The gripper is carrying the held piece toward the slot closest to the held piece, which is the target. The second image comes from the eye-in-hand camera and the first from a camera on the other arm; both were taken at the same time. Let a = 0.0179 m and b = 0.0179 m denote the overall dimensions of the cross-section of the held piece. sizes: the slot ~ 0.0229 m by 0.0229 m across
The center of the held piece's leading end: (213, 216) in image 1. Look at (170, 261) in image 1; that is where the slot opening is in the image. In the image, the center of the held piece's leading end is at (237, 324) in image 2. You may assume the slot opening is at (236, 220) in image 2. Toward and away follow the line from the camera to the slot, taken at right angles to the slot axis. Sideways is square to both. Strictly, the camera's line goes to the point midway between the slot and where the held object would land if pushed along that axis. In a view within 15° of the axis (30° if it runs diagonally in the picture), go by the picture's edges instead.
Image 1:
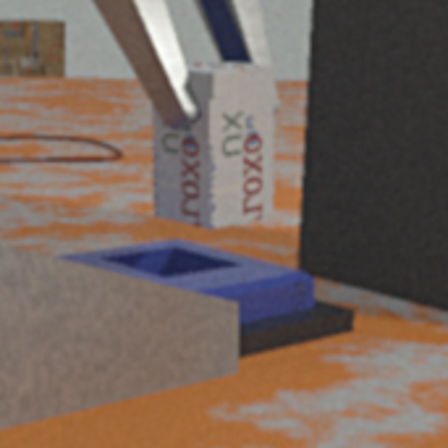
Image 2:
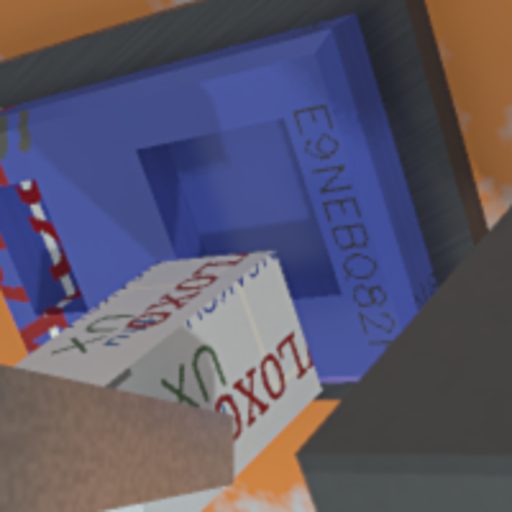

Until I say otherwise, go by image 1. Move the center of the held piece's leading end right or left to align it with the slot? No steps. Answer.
left
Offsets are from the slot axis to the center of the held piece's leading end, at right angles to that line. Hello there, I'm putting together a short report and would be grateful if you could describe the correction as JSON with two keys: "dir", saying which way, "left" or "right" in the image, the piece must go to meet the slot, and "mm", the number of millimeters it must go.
{"dir": "left", "mm": 8.8}
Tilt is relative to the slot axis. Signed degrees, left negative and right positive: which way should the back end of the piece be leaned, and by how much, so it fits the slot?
+3°
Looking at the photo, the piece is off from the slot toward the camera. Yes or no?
Yes
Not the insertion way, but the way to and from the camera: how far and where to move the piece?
4.3 mm farther from the camera
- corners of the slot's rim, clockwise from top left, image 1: (97, 257), (175, 246), (244, 265), (164, 278)
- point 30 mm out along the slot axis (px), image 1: (175, 125)
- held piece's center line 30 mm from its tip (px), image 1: (212, 75)
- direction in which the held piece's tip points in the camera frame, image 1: [0.03, 0.97, 0.22]
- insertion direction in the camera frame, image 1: [-0.02, 0.98, 0.19]
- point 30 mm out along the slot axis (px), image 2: (94, 333)
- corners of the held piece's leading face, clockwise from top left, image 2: (157, 262), (274, 250), (322, 390), (205, 390)
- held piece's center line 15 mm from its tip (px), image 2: (163, 388)
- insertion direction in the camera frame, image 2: [0.55, -0.47, 0.69]
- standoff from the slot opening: 11.3 mm
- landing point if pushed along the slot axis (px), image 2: (283, 283)
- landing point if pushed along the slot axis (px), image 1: (211, 267)
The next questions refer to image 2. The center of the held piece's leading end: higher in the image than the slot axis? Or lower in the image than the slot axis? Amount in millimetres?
lower, 9.8 mm
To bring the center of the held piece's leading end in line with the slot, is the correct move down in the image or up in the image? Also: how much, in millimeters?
up, 9.8 mm
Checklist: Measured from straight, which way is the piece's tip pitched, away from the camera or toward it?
The tip is pitched 3° toward the camera.
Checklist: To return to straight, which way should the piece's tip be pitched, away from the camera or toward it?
The tip should be pitched 3° away from the camera.
